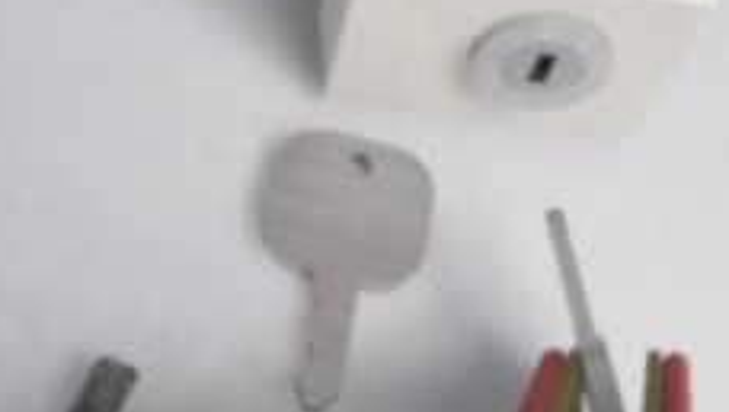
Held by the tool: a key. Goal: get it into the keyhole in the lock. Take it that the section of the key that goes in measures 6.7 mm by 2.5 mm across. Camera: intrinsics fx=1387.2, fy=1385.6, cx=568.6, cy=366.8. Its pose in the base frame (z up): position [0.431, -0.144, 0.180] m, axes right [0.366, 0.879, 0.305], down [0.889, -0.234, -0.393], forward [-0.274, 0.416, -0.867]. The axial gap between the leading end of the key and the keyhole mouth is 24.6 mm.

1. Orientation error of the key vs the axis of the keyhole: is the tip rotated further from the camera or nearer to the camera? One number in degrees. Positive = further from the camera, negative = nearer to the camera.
-8
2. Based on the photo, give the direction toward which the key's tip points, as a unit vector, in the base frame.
[-0.99, 0.11, 0.07]
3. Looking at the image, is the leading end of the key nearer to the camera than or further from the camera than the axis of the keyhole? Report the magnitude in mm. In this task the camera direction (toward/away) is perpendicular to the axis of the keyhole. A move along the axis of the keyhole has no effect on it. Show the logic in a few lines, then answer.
Tip at [552, 211], keyhole at [541, 68]
Gap along the axis ≈ 24.6 mm
Pushed straight in, it lands at [544, 64]
Its miss has a component of 4.1 px nearer to the camera
Scale that way ≈ 4.08 px/mm
Offset = 4.1 / 4.08 = 1.0 mm
=> nearer, 1.0 mm
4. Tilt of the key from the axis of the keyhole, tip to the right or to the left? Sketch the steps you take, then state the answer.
Tip at [552, 211]
20 mm back along its center line: [588, 345]
If it were straight, that would be at [560, 342]
The difference has a component of 27.8 px to the right
At about 7.47 px/mm, that's 27.8 / 7.47 = 3.7 mm
Its rear end leans asin(3.7 / 20) = 11° that way, so its tip points to the left
=> left
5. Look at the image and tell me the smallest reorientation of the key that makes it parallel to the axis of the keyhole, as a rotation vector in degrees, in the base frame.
[-1, -4, -13]
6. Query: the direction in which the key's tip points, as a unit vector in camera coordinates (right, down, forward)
[-0.24, -0.93, 0.26]
